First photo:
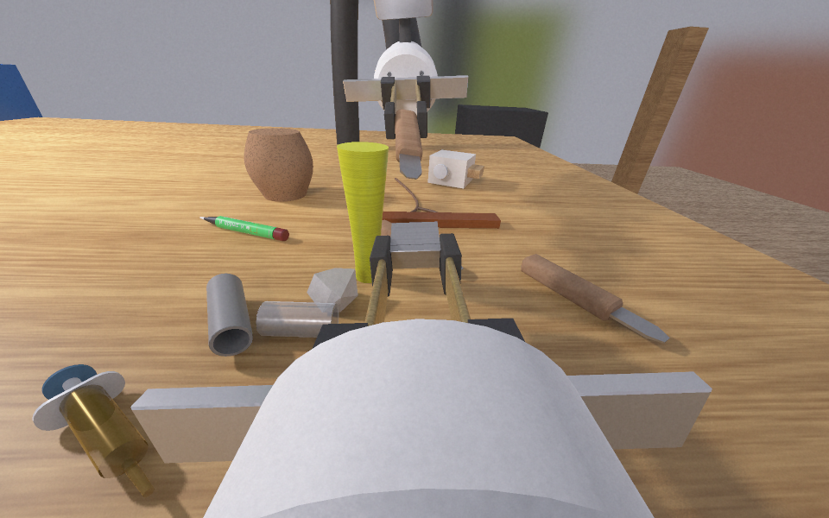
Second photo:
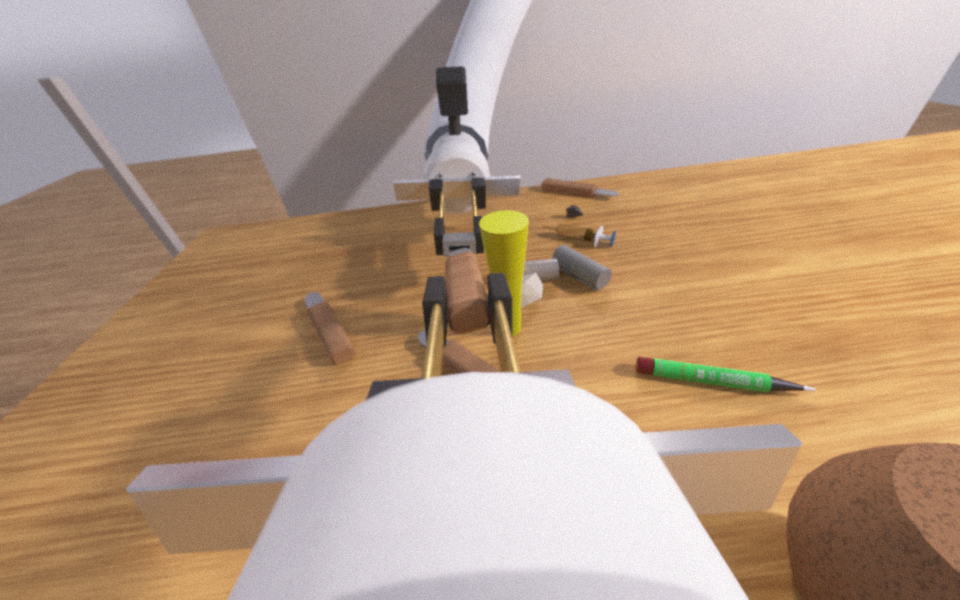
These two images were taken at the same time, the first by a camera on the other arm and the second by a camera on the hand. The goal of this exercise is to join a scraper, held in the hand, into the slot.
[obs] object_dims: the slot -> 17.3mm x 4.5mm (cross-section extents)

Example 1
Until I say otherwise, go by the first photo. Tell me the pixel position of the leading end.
(411, 178)

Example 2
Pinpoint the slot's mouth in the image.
(414, 230)

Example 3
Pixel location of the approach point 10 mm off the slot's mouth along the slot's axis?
(414, 220)

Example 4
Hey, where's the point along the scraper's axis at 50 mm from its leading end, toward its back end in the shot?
(408, 144)

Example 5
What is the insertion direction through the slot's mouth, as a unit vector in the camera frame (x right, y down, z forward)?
[0.02, 0.70, -0.71]

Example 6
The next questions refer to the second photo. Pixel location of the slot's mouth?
(459, 248)

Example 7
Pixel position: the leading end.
(460, 249)

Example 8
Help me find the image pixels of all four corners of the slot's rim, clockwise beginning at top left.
(448, 246), (470, 245), (470, 250), (448, 251)

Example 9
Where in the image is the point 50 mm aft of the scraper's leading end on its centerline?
(463, 274)

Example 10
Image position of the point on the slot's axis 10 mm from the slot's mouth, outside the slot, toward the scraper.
(459, 252)

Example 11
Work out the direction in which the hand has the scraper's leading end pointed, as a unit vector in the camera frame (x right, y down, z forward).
[-0.09, -0.41, 0.91]

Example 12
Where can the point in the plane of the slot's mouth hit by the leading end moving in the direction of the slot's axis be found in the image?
(459, 234)

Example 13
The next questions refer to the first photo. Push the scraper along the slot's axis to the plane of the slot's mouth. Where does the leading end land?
(412, 215)

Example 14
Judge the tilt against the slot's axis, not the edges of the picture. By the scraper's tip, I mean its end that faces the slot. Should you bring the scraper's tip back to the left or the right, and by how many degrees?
The left, 2°

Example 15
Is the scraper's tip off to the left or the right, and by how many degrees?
The right, 2°

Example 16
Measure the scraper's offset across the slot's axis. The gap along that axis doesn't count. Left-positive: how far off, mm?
1.0 mm

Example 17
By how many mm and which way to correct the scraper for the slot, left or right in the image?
1.0 mm right

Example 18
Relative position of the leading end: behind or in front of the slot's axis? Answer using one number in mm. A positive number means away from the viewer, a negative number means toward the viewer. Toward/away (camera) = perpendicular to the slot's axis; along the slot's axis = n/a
-11.3

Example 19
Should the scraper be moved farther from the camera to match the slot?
Yes

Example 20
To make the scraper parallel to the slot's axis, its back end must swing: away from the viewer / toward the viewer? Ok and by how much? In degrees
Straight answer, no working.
away, 1°

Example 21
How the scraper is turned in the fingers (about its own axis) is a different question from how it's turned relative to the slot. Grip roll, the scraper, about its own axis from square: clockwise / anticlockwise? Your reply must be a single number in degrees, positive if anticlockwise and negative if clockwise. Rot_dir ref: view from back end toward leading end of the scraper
13

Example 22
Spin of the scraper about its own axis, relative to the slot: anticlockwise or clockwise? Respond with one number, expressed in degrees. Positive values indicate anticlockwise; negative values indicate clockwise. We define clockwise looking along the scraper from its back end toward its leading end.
13

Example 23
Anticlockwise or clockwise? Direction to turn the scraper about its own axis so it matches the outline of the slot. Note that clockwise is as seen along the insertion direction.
clockwise
